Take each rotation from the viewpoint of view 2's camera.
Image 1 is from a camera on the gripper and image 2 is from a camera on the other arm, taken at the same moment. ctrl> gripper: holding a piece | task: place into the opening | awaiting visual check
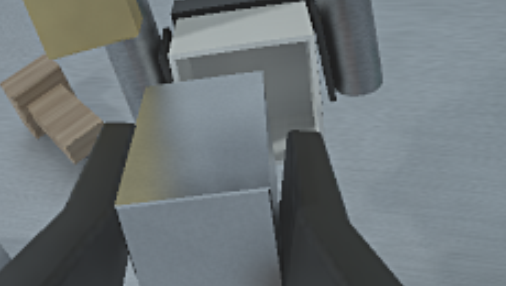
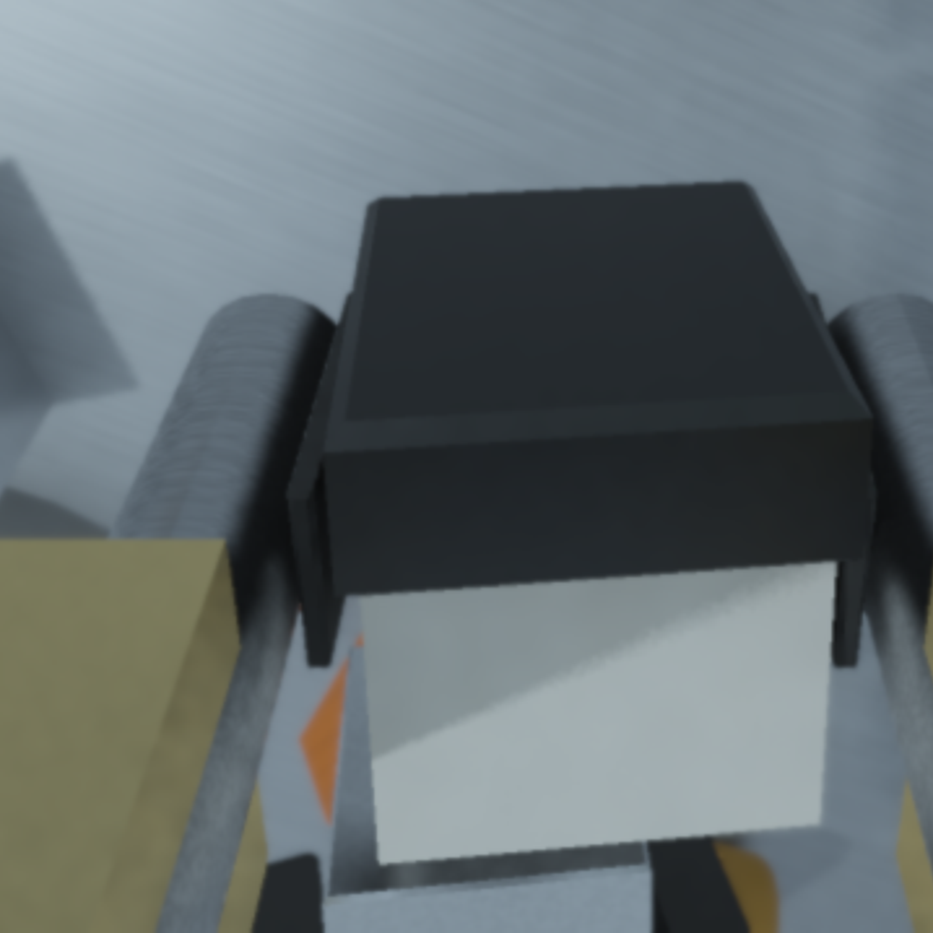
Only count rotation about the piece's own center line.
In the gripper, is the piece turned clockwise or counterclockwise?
clockwise
